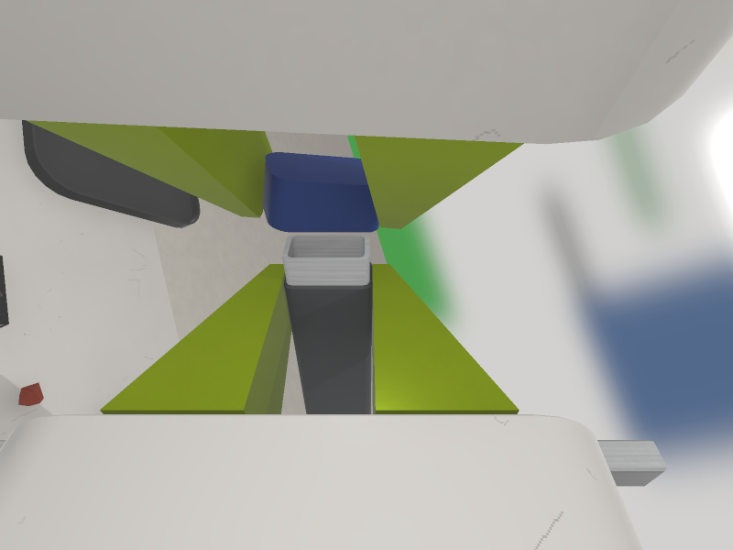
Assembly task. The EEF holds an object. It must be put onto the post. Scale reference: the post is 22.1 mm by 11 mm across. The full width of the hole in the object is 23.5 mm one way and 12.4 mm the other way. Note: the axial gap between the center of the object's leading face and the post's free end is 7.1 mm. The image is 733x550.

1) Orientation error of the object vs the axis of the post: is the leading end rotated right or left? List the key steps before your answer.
Leading end at (321, 215)
10 mm back along its center line: (327, 178)
If it were straight, that would be at (318, 179)
The difference has a component of 8.4 px right
At about 4.18 px/mm, that's 8.4 / 4.18 = 2.0 mm
Its back end leans asin(2.0 / 10) = 12° that way, so its leading end points left
Final answer: Left
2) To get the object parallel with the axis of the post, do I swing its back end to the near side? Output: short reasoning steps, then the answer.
Leading end at (321, 215)
10 mm back along its center line: (327, 178)
If it were straight, that would be at (318, 179)
The difference has a component of 1.1 px to the far side
At about 1.87 px/mm, that's 1.1 / 1.87 = 0.6 mm
Its back end leans asin(0.6 / 10) = 3° that way, so its leading end points to the near side
Final answer: Yes
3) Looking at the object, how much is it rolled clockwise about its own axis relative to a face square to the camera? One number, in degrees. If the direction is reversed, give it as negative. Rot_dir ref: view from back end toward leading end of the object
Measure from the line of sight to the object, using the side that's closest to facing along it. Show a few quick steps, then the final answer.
Across its leading end, its midline runs from (264, 214) to (372, 216)
Square to the camera, that would run from (265, 206) to (375, 224)
So it's rolled about 18° counterclockwise
Final answer: -18
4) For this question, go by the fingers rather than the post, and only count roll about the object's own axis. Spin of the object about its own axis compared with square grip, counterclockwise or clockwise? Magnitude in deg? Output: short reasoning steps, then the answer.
Across its leading end, its midline runs from (264, 214) to (372, 216)
Square in the fingers, that would run from (268, 201) to (375, 229)
So it's rolled about 29° counterclockwise
Final answer: Counterclockwise, 29 degrees
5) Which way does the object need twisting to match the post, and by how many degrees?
Clockwise, 19°
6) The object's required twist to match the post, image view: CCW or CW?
CW
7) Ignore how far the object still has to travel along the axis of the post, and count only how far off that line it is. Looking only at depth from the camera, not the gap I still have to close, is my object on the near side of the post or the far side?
It's on the far side.
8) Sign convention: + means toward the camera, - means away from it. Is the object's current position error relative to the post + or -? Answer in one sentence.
The error is -.
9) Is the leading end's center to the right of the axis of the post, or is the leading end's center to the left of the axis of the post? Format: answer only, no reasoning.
Left
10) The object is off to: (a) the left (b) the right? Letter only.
a
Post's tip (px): (327, 246)
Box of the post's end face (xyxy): [281, 234, 369, 259]
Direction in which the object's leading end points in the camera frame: [-0.19, 0.81, 0.56]
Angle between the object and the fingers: 38 degrees
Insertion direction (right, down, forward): [0.00, 0.77, 0.64]
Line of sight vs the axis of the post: 55 degrees
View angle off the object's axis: 63 degrees
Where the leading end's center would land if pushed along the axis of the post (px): (323, 238)
